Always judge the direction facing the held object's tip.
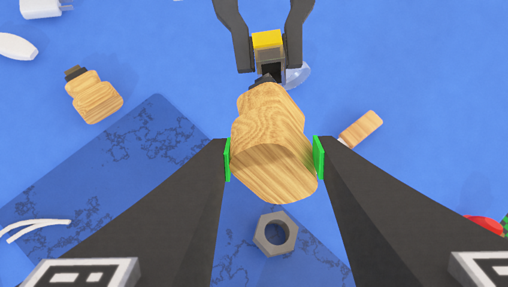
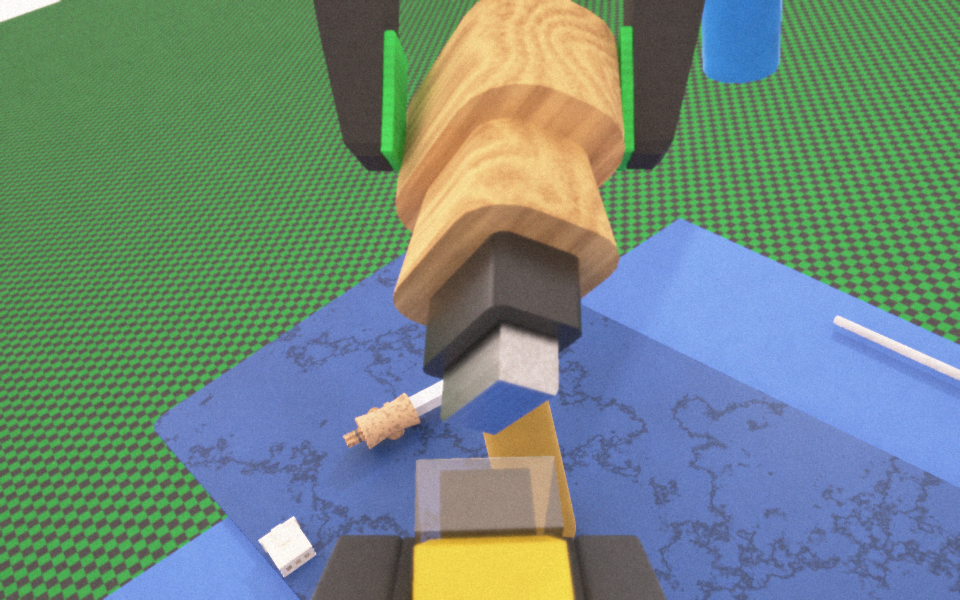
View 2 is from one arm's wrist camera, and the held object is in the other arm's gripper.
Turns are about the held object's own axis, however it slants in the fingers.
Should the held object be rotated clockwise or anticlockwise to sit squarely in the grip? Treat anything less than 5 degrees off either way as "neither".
anticlockwise
